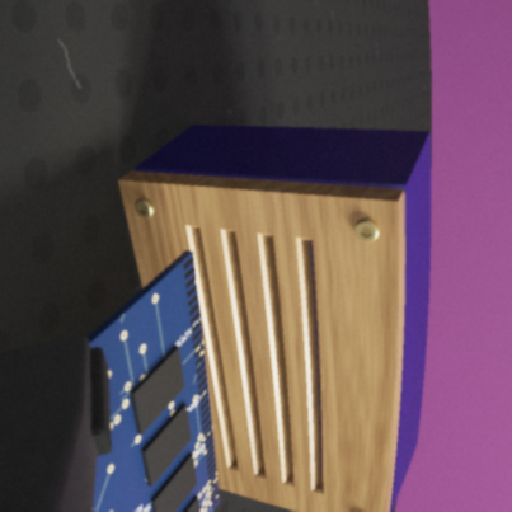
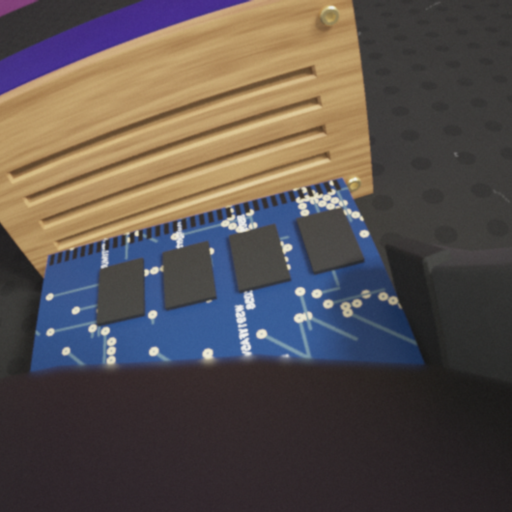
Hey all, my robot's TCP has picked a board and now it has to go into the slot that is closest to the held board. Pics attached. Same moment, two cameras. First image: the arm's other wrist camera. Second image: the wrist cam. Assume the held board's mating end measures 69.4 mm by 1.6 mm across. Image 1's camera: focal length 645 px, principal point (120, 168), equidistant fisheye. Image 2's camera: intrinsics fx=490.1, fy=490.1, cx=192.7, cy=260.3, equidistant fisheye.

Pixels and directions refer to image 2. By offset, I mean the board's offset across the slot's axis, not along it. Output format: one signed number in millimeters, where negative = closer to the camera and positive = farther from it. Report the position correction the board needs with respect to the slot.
2
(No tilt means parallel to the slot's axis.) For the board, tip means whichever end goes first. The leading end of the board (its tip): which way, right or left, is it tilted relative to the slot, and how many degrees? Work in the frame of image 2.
Right, 3°
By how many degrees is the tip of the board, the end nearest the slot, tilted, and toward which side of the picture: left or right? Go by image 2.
3° to the right
